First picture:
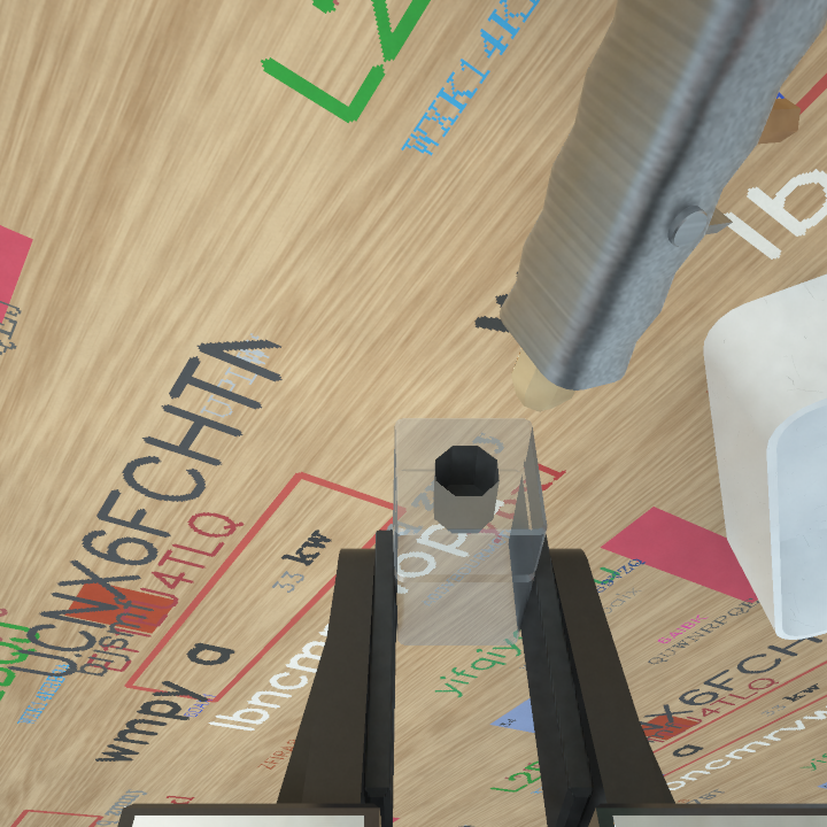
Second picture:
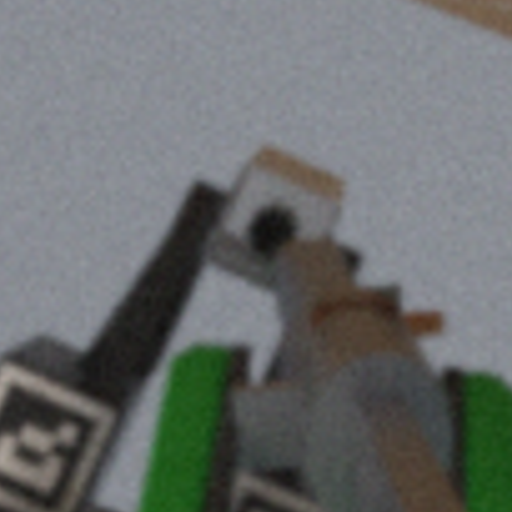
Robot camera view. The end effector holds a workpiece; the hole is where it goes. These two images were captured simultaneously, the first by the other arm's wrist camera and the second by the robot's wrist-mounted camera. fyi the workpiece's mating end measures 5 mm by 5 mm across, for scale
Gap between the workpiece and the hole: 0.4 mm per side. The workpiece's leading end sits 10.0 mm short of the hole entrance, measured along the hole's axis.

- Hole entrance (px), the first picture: (466, 470)
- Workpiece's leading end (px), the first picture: (535, 396)
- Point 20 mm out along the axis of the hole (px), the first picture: (483, 297)
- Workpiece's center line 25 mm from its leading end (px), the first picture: (678, 86)
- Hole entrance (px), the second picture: (271, 233)
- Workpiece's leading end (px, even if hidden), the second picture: (302, 268)
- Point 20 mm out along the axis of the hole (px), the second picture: (254, 266)
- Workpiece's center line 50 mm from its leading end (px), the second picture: (382, 451)
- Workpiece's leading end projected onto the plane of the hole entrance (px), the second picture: (307, 251)
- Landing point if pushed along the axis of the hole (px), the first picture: (521, 471)
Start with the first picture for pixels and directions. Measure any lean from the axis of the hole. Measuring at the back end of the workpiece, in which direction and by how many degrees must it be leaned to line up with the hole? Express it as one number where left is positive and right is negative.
+10°
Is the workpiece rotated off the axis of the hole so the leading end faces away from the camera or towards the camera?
Towards
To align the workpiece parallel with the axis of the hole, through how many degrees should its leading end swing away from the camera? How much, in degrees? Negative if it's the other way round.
+3
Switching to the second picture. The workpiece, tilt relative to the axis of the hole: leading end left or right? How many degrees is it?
Left, 10 deg
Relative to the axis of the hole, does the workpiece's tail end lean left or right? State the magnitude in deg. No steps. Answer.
Right, 10 deg
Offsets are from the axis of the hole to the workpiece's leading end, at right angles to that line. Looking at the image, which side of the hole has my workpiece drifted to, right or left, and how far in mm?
Right, 4.4 mm
